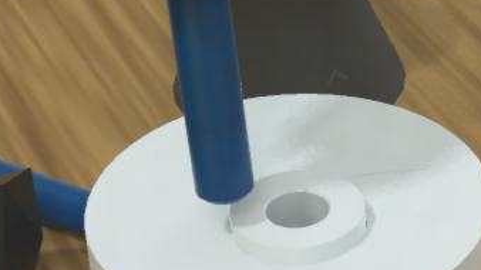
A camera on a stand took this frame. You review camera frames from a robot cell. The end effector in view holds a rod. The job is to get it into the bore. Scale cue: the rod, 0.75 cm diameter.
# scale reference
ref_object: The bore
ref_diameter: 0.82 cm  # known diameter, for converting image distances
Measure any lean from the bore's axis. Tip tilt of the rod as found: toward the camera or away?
As found, the tip is tilted 4° toward the camera.
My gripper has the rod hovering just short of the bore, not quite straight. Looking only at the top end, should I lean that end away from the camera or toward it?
Toward the camera.
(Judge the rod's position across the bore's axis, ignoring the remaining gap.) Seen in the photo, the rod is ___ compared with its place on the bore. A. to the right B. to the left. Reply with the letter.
B
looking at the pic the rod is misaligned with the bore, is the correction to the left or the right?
to the right
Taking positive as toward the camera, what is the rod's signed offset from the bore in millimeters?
+1.1 mm
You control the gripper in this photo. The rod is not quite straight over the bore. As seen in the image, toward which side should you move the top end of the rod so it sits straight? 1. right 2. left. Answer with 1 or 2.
1
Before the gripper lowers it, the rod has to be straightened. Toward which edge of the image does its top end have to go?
Right
